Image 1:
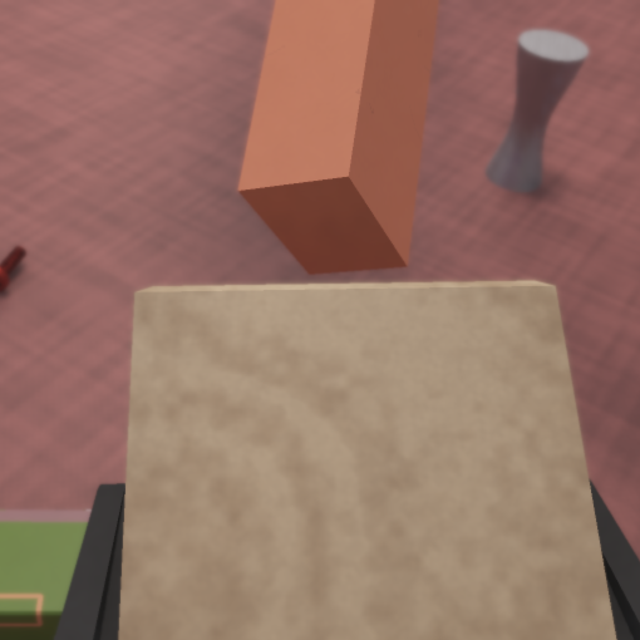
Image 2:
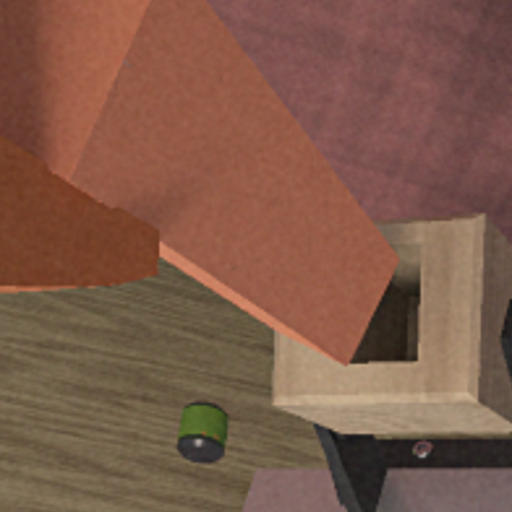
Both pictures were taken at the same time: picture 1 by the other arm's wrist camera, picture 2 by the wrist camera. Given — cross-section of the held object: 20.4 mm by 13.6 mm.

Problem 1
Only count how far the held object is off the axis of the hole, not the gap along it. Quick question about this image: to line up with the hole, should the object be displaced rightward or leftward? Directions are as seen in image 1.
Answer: It should be displaced rightward.

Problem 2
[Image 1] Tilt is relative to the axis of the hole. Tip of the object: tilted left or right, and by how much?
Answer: Left by 11°

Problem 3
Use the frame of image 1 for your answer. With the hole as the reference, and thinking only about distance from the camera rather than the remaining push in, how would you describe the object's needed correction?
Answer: Further from the camera

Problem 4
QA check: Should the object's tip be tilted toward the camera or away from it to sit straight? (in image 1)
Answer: The tip should be tilted 3° toward the camera.

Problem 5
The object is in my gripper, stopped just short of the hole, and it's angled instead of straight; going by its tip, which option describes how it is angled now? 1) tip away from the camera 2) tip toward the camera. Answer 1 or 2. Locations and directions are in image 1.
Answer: 1
